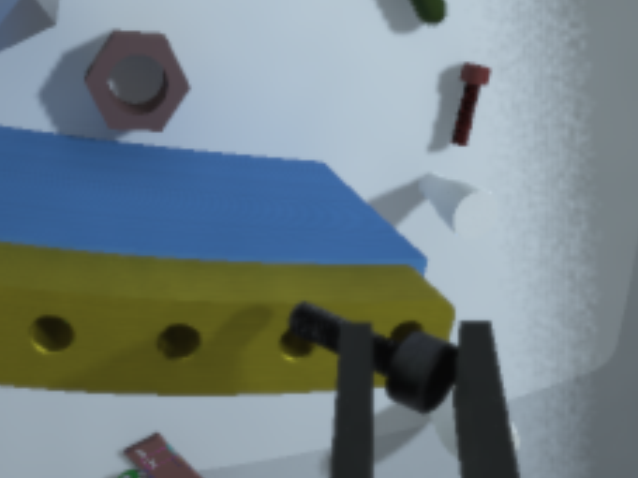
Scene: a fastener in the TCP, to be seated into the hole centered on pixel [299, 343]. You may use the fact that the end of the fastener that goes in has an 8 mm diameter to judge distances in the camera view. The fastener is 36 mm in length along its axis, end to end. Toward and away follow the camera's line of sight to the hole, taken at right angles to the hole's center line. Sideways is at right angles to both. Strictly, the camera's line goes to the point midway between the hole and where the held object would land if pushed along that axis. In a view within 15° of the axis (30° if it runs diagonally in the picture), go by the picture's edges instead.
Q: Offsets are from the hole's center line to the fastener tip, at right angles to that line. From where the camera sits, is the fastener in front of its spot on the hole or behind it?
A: in front
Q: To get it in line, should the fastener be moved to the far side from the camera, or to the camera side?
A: To the far side from the camera, 13 mm.
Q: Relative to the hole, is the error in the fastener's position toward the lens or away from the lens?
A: Toward the lens
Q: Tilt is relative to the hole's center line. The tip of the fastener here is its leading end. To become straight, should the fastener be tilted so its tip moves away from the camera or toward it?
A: It should be tilted so its tip moves away from the camera.
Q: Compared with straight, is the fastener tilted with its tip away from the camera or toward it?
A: It's tilted with its tip toward the camera.
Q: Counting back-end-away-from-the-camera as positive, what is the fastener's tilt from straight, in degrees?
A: 14 degrees
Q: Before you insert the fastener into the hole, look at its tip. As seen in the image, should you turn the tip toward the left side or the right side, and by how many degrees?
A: The right side, 27 degrees
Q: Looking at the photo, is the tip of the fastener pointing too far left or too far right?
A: It's pointing too far left.
